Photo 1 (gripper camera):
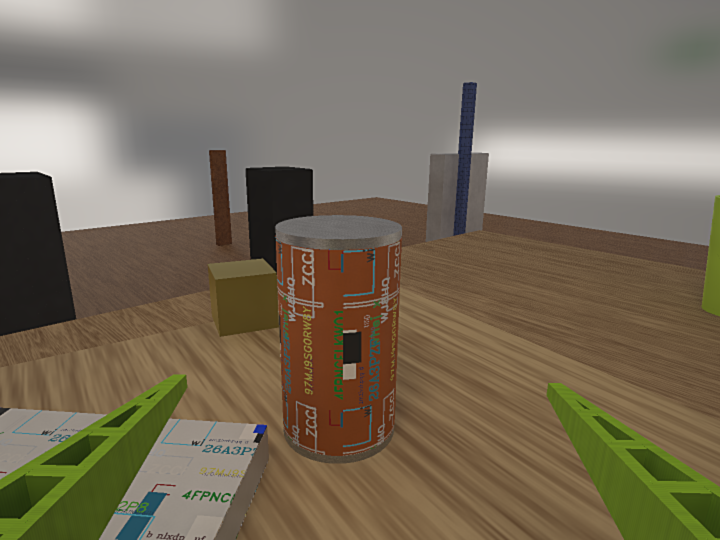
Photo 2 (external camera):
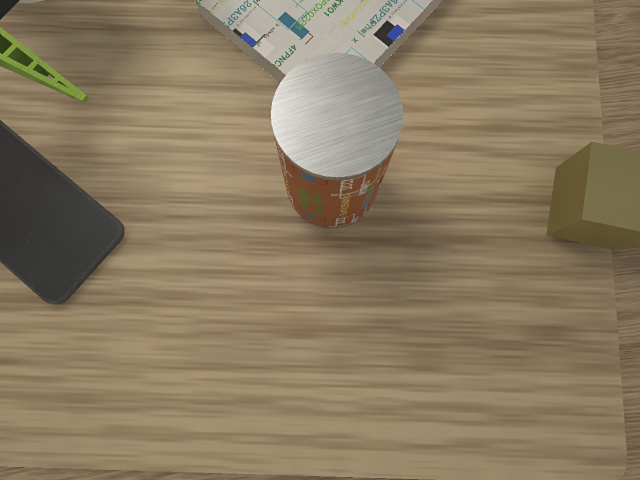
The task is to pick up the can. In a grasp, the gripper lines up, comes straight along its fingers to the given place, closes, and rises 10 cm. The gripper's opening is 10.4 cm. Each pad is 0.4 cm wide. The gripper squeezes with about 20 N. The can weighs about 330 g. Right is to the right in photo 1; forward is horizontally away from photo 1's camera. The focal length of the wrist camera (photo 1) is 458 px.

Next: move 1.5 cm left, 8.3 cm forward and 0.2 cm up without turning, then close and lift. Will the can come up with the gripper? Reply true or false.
false

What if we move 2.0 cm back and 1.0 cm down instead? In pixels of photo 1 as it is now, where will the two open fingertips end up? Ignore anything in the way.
[161, 458] and [574, 468]

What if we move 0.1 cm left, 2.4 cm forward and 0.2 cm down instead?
[209, 349] and [516, 355]

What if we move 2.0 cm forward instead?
[208, 350] and [523, 357]

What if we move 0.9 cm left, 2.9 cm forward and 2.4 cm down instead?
[196, 398] and [481, 404]

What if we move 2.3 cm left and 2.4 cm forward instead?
[145, 344] and [452, 351]

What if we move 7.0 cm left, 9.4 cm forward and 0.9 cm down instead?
[115, 298] and [326, 302]

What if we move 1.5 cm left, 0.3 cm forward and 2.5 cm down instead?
[151, 446] and [485, 455]

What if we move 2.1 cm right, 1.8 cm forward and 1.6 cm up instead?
[267, 308] and [597, 315]
